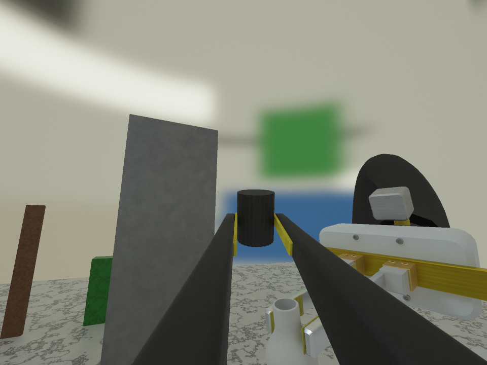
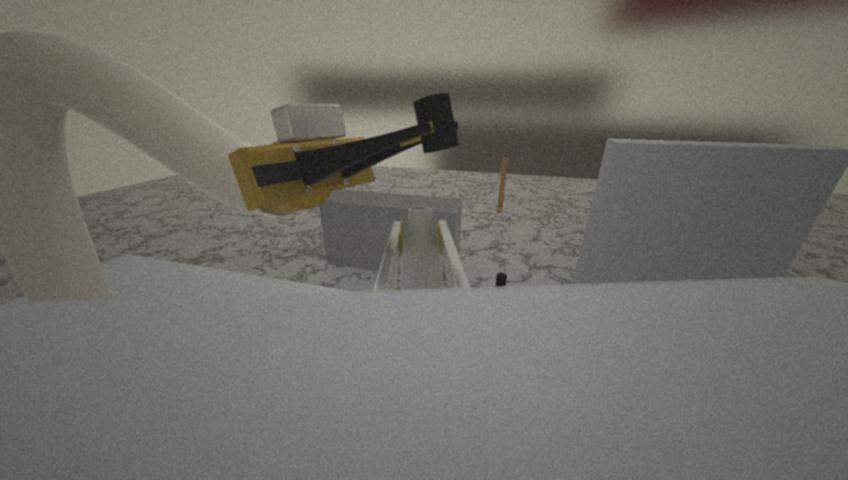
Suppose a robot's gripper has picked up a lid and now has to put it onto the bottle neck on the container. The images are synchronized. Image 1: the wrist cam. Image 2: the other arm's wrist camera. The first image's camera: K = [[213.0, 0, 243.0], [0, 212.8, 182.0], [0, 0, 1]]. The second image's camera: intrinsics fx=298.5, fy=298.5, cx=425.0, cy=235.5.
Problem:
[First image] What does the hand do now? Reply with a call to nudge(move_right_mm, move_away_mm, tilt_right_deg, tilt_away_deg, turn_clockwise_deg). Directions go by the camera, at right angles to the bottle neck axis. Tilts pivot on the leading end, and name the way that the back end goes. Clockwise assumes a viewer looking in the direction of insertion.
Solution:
nudge(11.4, -6.5, -7, 9, 0)

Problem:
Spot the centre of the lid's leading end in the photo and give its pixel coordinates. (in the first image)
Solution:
(255, 239)

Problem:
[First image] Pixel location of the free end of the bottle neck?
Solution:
(285, 303)

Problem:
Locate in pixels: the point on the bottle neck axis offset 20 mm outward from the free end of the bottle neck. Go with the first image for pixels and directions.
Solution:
(280, 262)

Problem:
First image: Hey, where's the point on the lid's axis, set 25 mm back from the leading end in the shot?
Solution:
(255, 193)

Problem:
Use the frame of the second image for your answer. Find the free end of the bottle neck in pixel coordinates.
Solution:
(419, 208)

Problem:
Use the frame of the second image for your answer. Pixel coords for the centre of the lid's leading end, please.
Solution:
(441, 149)

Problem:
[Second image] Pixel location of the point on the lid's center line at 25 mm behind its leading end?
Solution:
(431, 100)

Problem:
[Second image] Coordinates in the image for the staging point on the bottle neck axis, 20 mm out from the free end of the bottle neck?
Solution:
(418, 171)

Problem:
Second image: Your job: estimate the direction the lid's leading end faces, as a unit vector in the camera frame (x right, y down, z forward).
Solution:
[0.22, 0.95, 0.22]

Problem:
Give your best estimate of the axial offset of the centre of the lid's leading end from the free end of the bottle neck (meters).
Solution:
0.031 m

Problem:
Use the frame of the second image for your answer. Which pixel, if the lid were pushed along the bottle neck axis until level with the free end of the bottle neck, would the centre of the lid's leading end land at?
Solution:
(442, 206)

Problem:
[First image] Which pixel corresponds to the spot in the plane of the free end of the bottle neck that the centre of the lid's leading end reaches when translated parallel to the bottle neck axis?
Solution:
(261, 298)

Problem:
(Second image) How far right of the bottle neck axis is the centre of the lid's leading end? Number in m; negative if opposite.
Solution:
0.012
